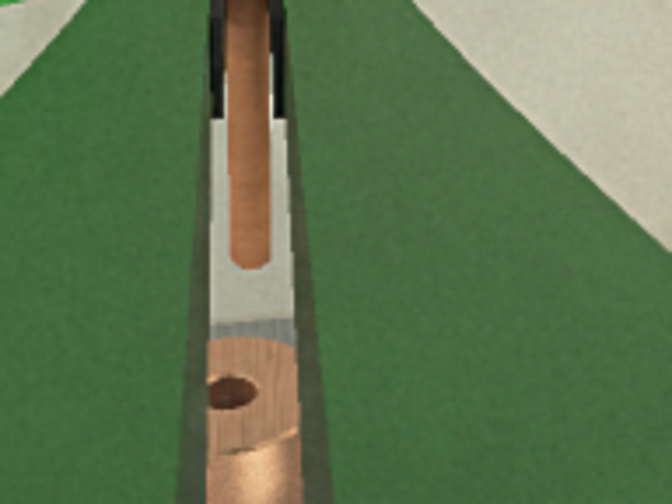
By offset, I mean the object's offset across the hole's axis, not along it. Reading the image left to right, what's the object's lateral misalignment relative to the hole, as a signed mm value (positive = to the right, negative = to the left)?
+3.8 mm
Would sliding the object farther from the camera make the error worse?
No
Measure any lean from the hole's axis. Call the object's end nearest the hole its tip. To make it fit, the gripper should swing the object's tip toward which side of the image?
Right
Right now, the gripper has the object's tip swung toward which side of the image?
Left
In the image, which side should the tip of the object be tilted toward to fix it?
Right
